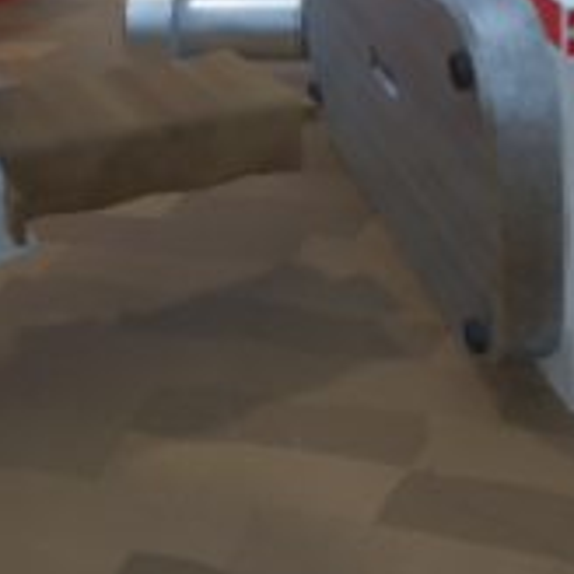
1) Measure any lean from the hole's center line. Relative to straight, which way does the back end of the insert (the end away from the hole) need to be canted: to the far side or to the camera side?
Far side
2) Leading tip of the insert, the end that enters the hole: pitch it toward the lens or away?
Toward the lens
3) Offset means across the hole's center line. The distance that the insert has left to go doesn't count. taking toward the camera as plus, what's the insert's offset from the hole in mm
-5.2 mm
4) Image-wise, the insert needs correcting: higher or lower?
Higher
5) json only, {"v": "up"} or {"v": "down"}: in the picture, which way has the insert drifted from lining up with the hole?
{"v": "down"}
